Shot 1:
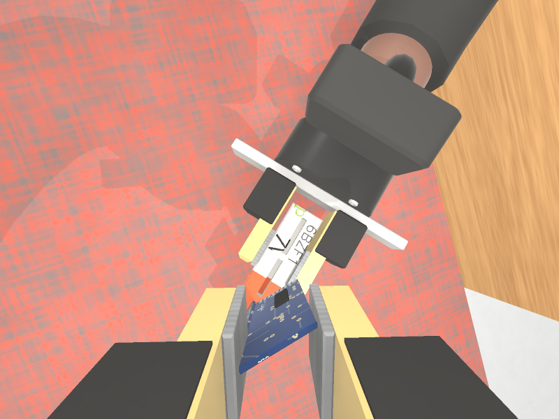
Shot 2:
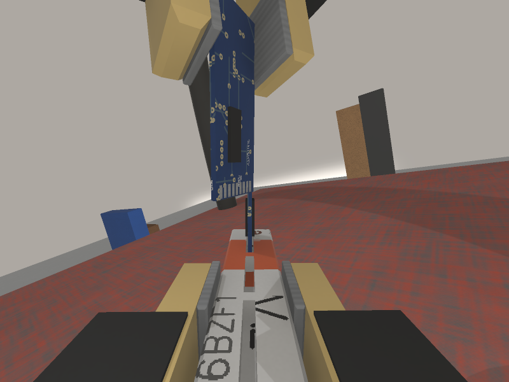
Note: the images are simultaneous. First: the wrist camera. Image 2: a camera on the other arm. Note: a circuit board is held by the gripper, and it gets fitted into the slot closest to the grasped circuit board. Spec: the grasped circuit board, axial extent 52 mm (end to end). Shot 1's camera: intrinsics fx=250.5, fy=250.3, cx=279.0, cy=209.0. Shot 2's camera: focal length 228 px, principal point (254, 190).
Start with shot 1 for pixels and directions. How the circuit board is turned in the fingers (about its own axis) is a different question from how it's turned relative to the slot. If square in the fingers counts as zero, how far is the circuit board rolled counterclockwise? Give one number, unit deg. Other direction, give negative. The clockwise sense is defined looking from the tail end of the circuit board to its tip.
+29

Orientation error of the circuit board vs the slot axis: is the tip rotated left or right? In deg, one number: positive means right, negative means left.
+1

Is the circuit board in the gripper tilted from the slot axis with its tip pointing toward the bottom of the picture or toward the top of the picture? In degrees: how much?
up, 1°

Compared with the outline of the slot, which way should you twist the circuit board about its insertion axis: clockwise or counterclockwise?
Twist it counterclockwise.

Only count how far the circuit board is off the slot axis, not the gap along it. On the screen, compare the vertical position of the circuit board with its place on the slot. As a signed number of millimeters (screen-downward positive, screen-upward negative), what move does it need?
-2.3 mm

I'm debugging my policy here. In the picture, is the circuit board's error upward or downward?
Downward

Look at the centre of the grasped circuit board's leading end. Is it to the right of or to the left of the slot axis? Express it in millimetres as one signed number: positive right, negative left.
+3.7

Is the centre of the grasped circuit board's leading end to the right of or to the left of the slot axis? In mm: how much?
right, 3.7 mm
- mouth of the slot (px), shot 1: (269, 277)
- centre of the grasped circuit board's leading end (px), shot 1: (277, 292)
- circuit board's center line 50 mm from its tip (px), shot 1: (278, 343)
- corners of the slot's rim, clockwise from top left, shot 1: (278, 257), (283, 261), (261, 297), (256, 294)
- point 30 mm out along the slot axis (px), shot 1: (269, 289)
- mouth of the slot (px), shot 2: (249, 271)
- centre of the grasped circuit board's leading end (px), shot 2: (235, 195)
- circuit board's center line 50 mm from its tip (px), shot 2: (235, 12)
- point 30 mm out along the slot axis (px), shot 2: (249, 176)
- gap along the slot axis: 24.3 mm
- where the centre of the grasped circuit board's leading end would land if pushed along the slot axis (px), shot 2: (235, 271)
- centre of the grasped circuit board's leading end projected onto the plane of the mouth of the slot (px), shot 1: (276, 281)
